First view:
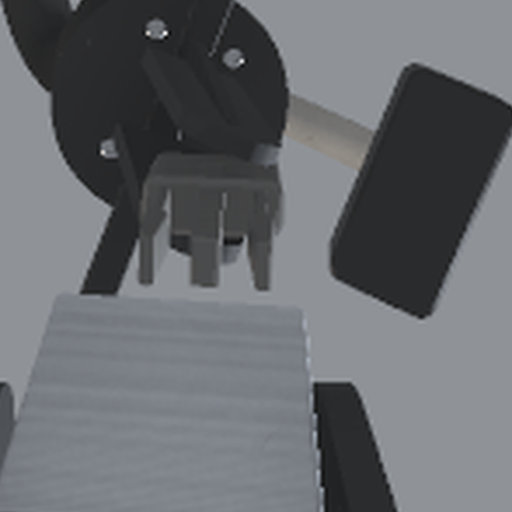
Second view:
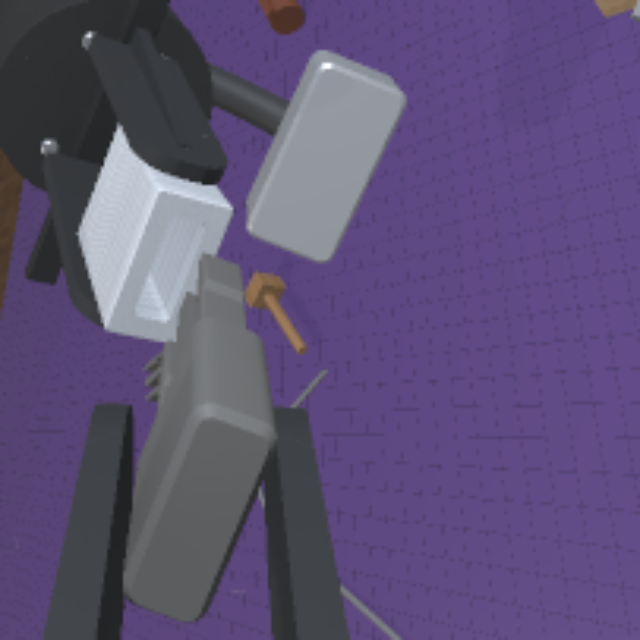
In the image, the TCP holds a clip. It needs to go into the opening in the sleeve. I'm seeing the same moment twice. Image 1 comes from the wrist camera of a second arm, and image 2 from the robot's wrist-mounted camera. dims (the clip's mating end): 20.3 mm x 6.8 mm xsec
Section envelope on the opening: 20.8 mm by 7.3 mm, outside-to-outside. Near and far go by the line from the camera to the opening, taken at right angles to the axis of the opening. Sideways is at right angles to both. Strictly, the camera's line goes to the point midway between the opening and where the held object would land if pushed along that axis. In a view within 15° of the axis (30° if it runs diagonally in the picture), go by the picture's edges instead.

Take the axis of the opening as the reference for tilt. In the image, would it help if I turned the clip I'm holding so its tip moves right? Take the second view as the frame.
No
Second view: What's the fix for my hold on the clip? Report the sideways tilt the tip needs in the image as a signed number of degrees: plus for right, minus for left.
-12°
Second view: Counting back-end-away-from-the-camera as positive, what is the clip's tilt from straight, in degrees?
-13 degrees
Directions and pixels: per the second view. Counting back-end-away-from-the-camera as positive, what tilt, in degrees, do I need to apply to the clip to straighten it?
13 degrees
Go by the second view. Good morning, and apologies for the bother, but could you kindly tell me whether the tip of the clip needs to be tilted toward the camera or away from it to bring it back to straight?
Toward
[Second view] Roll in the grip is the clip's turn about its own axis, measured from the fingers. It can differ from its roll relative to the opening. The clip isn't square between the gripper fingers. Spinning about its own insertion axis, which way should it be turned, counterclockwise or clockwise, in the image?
counterclockwise
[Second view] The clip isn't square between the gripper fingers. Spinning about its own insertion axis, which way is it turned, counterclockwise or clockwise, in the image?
clockwise
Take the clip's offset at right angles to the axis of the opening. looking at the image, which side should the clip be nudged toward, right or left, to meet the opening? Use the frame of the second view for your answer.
left
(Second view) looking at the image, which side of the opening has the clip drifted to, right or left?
right
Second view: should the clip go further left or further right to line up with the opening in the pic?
further left
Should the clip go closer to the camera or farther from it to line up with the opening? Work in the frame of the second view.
Farther
